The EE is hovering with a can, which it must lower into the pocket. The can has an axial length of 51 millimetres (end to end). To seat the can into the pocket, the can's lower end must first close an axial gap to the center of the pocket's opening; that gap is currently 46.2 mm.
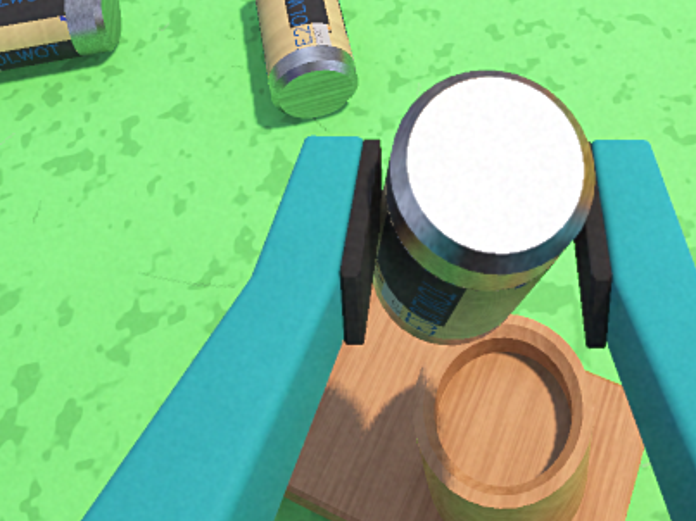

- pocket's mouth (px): x=502, y=404
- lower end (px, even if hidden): x=447, y=263
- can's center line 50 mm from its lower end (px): x=494, y=163
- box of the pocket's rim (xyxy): [433, 333, 572, 482]
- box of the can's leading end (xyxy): [382, 197, 511, 333]
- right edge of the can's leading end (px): x=510, y=257
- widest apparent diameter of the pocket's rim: 149 px
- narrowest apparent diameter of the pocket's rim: 138 px
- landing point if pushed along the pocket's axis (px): x=462, y=372
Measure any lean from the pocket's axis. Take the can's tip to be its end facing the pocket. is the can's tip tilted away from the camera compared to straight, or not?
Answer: yes
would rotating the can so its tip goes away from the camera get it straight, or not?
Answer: no
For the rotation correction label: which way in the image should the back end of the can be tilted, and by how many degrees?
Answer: Left, 9°
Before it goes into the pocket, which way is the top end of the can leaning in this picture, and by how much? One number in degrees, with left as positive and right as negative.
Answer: -9°
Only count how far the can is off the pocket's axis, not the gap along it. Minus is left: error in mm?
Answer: -7.3 mm
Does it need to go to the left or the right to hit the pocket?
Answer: right
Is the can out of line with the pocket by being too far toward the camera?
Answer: No
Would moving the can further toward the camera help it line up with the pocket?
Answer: Yes
